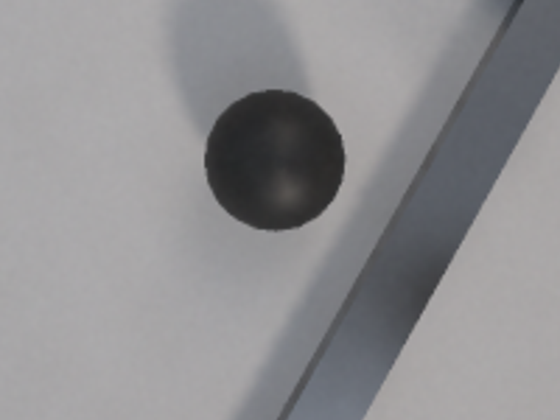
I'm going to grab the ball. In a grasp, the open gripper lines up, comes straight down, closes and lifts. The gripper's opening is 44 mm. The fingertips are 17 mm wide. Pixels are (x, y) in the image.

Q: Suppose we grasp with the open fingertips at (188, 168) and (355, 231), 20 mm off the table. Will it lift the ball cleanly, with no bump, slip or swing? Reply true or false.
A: true
